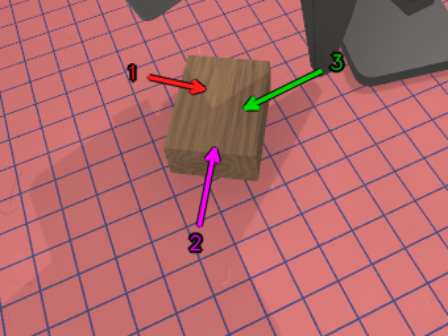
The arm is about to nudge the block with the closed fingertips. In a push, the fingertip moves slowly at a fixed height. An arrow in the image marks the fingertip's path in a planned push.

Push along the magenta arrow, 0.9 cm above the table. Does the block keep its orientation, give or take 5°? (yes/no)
yes
